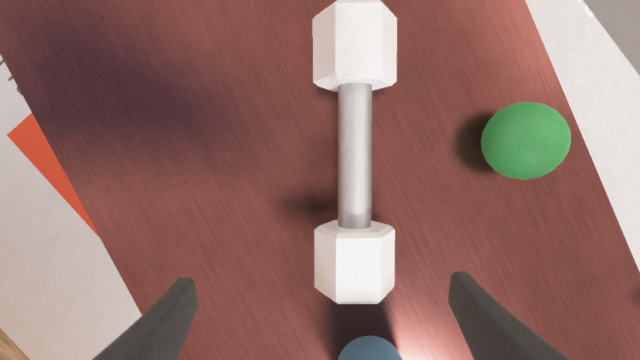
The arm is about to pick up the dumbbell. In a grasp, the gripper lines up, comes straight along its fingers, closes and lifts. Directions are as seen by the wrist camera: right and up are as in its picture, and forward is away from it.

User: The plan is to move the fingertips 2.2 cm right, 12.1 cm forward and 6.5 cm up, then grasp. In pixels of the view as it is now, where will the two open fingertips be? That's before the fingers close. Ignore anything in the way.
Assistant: (285, 151) and (417, 148)

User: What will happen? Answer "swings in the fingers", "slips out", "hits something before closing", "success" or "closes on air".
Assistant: success
